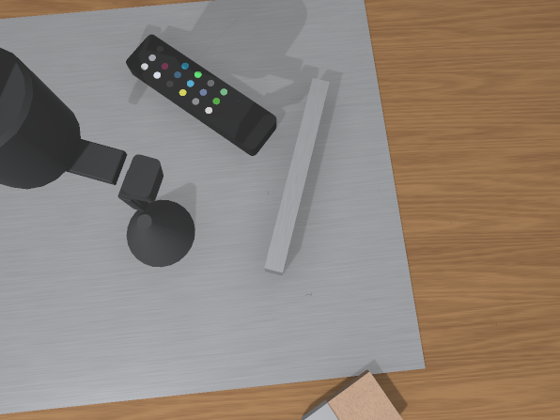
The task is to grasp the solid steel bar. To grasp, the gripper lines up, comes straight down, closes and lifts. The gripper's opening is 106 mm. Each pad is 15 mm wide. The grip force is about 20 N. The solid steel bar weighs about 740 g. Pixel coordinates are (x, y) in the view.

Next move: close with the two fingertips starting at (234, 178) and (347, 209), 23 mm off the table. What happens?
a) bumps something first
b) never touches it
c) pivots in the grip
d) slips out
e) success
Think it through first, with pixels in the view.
Way in: clear.
The fingers overlap it by 8 mm from their tips.
Width at the pads: 16 mm
Once gripped, the pads press on it head-on.
Weight: about 740 g
Center of mass: (297, 176), 21 mm horizontally from the middle of where it's gripped
The pads can hold that.
Answer: e
